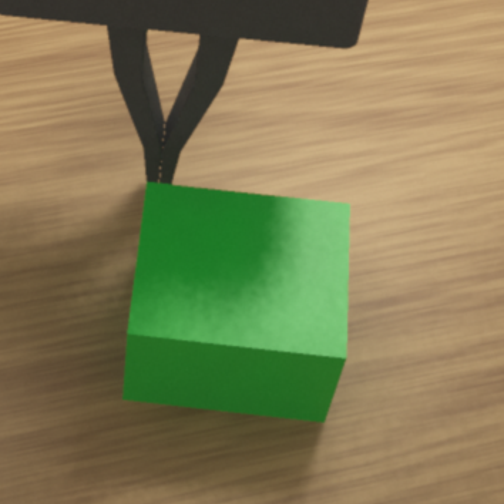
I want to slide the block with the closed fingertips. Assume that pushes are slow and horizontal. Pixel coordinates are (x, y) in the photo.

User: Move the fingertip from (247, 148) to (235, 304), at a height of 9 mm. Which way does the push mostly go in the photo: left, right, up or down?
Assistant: down

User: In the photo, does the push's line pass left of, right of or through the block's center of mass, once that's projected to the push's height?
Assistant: Through it

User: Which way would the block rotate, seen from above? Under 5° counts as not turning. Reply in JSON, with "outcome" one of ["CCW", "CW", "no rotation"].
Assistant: {"outcome": "no rotation"}
